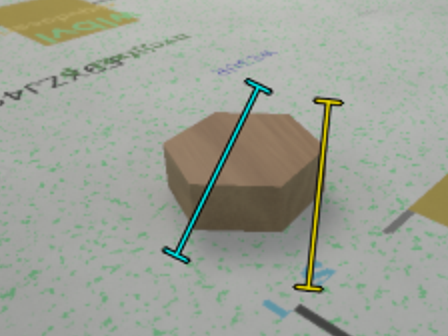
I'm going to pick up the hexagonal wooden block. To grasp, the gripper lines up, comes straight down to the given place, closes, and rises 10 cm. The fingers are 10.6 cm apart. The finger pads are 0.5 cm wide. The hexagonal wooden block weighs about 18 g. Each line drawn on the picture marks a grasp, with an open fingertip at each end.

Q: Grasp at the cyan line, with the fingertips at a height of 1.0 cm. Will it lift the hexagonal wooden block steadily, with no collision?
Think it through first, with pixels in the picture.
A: Open fingertips: [176, 255] and [258, 86]
Way in: clear.
The fingers overlap it by 0.7 cm from their tips.
Width at the pads: 4.4 cm
Once gripped, the pads press on it head-on.
Weight: about 18 g
Center of mass: [245, 167], 0.8 cm horizontally from the middle of where it's gripped
The pads can hold that.
Answer: Yes.
